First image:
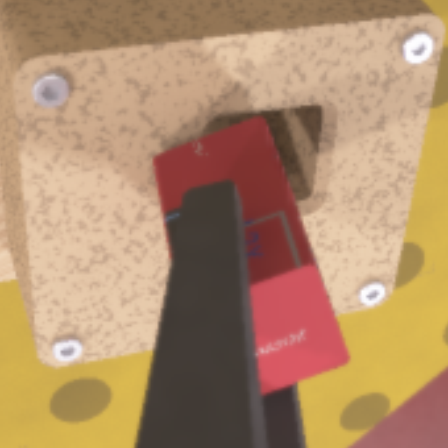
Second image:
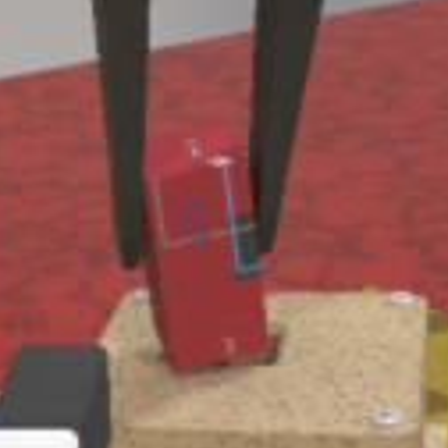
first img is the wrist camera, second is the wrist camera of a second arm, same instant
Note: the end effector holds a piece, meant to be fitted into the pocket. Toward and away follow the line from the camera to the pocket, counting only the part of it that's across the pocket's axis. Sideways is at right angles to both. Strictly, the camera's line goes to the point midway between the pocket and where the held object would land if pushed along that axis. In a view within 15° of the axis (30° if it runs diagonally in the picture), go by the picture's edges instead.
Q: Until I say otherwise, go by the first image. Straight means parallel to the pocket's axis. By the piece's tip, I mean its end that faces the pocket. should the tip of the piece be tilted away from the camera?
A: no
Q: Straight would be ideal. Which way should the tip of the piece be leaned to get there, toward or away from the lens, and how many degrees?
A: Toward the lens, 8°
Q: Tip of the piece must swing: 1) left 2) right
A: 1
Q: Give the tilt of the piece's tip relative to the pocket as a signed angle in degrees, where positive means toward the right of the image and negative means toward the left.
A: +7°
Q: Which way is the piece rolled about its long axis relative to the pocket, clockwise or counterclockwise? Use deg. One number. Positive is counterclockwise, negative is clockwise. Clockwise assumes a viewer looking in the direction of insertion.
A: +21
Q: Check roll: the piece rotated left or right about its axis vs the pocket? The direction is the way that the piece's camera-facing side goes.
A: Left
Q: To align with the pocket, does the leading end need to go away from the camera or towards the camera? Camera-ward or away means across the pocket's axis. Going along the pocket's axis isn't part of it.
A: Away
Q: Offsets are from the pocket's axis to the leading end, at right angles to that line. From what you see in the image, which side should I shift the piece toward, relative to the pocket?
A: The right
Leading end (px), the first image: (226, 182)
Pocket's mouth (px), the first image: (267, 166)
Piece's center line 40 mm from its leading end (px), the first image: (265, 331)
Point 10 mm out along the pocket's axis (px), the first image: (287, 199)
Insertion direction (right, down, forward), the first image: [-0.32, -0.64, 0.70]
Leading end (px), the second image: (211, 337)
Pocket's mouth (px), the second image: (225, 342)
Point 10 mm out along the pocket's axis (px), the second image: (223, 297)
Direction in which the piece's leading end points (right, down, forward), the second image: [0.16, 0.84, 0.51]
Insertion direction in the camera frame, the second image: [0.06, 0.92, 0.38]
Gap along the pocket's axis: 4.7 mm
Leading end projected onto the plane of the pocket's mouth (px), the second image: (211, 359)
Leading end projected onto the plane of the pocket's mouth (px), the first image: (217, 167)
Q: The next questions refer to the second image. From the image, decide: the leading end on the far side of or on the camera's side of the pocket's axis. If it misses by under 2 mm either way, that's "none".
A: Camera's side
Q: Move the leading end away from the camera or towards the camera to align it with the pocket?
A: Away
